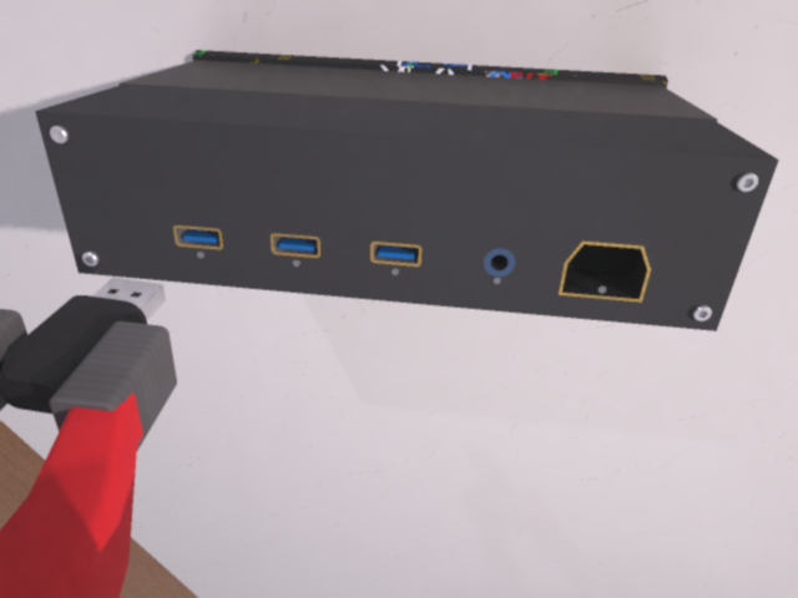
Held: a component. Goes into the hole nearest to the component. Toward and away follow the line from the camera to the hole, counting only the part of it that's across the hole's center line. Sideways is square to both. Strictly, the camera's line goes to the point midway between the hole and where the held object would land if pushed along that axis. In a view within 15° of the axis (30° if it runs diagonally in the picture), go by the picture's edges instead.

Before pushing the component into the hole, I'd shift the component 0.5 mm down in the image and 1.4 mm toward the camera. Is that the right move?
Not yet. That move goes the wrong way. Tilt the component's back end 2 deg toward the camera, pivoting on its tip. Roll it 3 deg counterclockwise, as seen from its back end. Shift the component 0.5 mm down in the image and 1.4 mm away from the camera. Then push it straight in.
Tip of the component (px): (139, 288)
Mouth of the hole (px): (198, 237)
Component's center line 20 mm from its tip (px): (87, 339)
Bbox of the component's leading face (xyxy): [112, 276, 166, 300]
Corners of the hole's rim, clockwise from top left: (175, 227), (218, 231), (220, 247), (178, 243)
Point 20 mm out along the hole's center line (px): (164, 269)
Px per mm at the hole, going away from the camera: 3.0
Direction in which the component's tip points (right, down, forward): [0.14, -0.52, 0.84]
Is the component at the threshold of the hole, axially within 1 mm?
No
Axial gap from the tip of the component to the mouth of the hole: 32.6 mm
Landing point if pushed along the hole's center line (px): (200, 233)
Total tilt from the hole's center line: 3 deg
